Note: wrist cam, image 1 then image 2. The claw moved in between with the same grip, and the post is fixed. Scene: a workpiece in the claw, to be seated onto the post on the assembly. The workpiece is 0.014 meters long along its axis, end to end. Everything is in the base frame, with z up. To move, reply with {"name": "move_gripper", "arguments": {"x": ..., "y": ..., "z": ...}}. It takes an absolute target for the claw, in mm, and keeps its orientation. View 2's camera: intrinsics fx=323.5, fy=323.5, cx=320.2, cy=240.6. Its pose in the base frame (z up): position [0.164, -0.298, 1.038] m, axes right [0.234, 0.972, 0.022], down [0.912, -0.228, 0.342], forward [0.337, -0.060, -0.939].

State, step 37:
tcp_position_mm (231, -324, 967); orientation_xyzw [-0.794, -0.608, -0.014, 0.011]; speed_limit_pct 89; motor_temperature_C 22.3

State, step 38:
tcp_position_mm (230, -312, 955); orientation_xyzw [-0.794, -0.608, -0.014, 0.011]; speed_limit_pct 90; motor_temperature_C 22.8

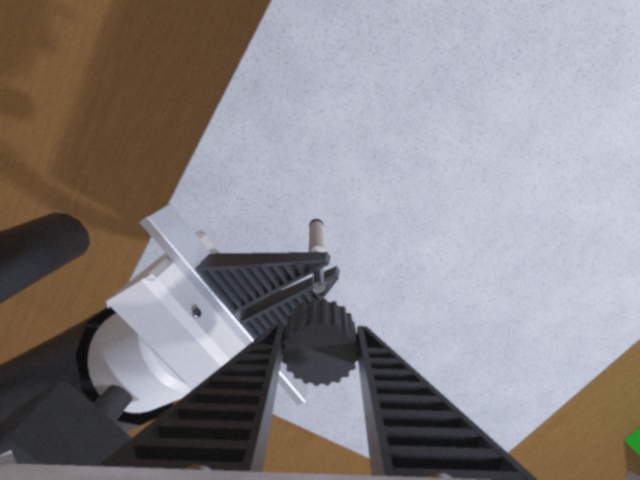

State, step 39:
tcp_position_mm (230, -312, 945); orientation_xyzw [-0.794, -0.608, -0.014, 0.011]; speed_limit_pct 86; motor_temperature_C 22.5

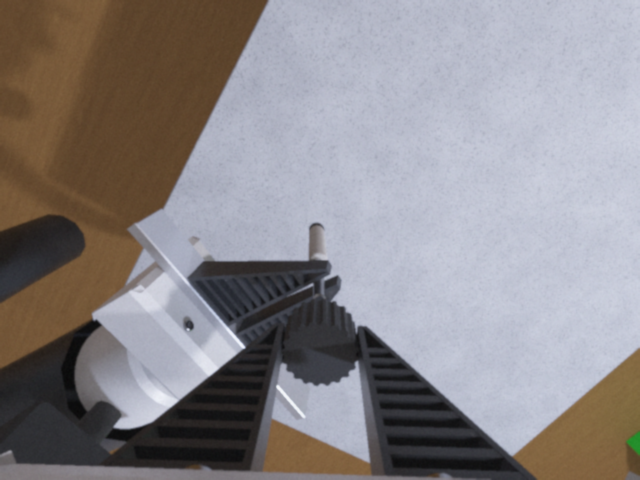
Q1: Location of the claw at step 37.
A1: (231, -324, 967)

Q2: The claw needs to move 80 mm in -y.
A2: {"name": "move_gripper", "arguments": {"x": 230, "y": -392, "z": 945}}
